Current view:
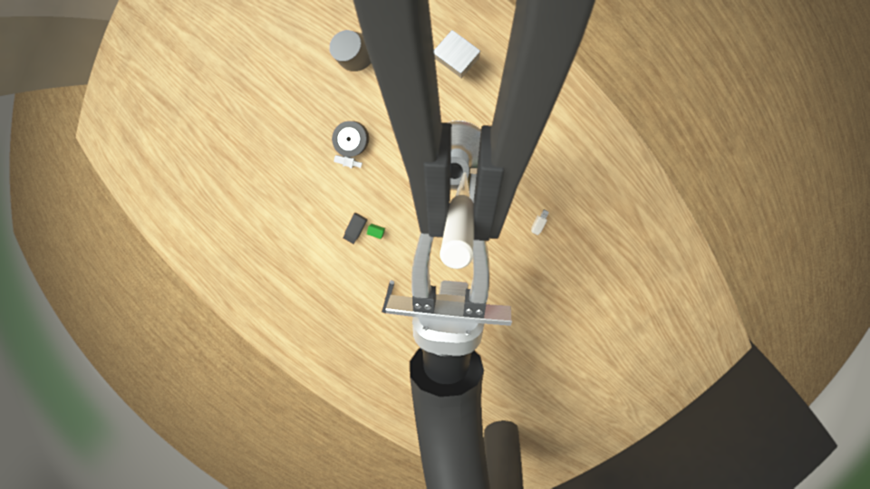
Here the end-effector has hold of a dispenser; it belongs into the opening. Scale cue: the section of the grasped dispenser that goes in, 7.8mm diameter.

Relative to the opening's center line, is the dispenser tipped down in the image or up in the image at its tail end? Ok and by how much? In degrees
Down, 6 degrees
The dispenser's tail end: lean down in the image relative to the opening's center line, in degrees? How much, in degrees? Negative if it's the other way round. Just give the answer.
6
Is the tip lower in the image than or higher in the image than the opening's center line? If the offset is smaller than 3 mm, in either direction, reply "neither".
neither
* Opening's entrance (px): (454, 170)
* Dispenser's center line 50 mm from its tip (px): (461, 208)
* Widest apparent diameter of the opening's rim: 17 px
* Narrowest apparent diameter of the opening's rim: 17 px
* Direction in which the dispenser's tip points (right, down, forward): [0.11, -0.48, 0.87]
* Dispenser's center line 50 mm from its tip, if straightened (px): (463, 195)
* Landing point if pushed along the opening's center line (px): (464, 171)
